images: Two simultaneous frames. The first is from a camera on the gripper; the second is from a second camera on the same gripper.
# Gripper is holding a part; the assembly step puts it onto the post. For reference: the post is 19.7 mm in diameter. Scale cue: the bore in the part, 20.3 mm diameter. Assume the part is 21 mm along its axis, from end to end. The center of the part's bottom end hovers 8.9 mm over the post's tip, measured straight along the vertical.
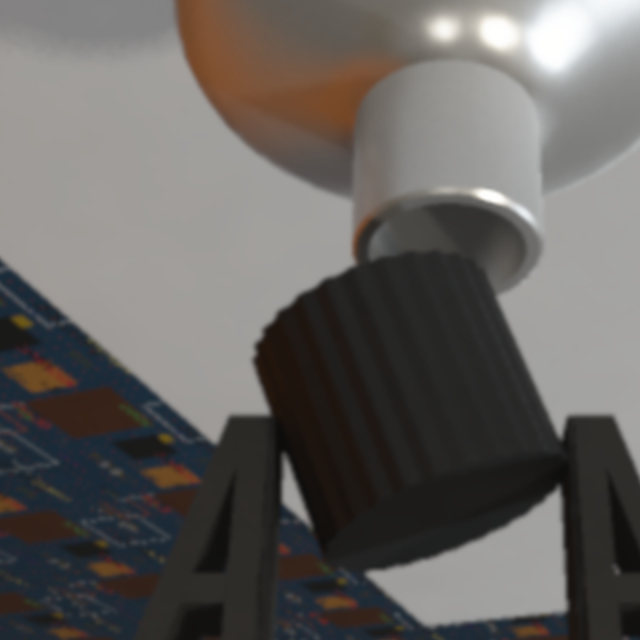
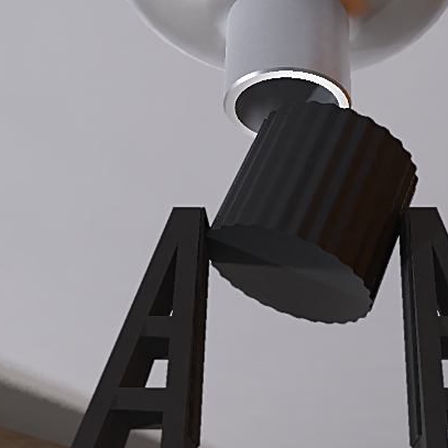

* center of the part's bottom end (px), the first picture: (372, 327)
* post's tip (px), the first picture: (447, 253)
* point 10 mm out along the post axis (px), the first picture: (448, 337)
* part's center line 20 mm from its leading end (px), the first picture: (443, 505)
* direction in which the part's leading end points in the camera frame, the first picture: [-0.35, -0.89, 0.29]
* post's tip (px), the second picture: (287, 110)
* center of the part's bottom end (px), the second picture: (337, 160)
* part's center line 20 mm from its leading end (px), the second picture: (289, 270)
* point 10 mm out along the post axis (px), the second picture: (286, 166)
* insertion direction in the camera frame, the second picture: [0.00, -0.92, 0.39]
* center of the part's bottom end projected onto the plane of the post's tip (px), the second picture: (336, 110)
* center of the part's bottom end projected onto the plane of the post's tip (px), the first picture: (373, 253)
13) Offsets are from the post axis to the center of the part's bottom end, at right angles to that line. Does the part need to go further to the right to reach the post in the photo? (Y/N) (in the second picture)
N
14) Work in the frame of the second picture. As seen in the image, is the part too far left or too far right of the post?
Too far right
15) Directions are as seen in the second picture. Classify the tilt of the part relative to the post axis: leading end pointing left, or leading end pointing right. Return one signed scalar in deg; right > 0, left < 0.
20
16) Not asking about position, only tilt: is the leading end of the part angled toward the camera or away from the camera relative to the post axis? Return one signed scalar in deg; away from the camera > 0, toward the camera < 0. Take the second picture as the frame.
5
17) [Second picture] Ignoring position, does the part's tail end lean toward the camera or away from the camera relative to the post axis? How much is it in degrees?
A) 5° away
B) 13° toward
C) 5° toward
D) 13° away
C
